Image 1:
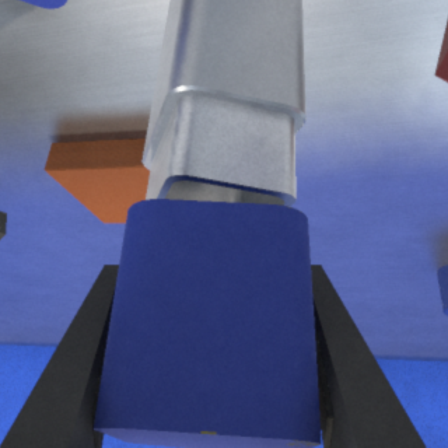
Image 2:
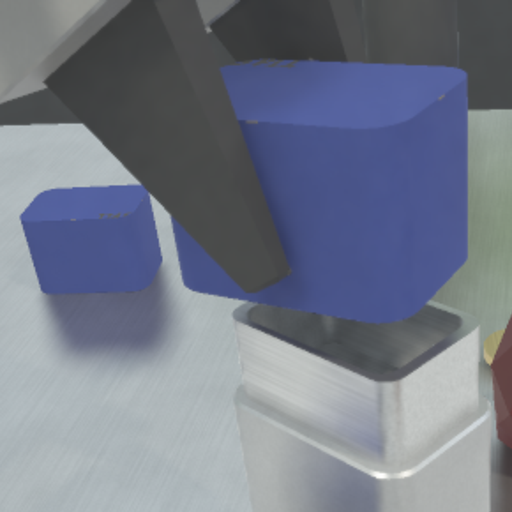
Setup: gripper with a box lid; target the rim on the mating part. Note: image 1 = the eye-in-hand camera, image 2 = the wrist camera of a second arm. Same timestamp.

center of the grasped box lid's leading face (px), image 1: (217, 246)
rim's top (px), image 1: (210, 218)
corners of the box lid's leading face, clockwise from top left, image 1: (123, 196), (313, 205), (286, 283), (150, 276)
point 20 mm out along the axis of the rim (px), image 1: (201, 324)
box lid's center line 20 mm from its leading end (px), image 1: (212, 366)
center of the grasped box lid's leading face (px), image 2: (323, 268)
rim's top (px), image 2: (351, 317)
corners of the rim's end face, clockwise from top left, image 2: (223, 314), (321, 261), (488, 320), (389, 387)
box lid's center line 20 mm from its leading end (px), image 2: (312, 155)
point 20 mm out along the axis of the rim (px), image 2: (343, 210)
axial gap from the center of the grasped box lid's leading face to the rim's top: 0.7 cm
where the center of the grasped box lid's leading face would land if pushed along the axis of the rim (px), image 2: (327, 306)
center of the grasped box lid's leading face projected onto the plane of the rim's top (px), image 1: (220, 209)
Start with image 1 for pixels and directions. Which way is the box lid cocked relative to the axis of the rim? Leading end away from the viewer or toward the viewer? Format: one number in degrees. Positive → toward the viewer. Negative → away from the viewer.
-1.1
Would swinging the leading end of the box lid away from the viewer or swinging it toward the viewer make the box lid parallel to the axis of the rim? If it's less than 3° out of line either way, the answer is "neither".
neither
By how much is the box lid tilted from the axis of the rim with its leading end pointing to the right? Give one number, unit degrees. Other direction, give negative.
-1.5
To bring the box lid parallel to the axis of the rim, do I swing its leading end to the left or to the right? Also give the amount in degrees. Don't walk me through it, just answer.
1.5° right
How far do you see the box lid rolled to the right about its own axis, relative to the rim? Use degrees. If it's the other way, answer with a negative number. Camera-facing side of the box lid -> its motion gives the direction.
-15.0
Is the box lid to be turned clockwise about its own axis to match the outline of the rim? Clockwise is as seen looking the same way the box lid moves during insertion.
yes
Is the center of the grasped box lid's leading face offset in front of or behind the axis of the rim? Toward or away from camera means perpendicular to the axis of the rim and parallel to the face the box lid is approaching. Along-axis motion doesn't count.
in front
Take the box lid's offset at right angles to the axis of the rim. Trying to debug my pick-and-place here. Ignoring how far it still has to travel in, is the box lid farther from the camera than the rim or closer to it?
Closer
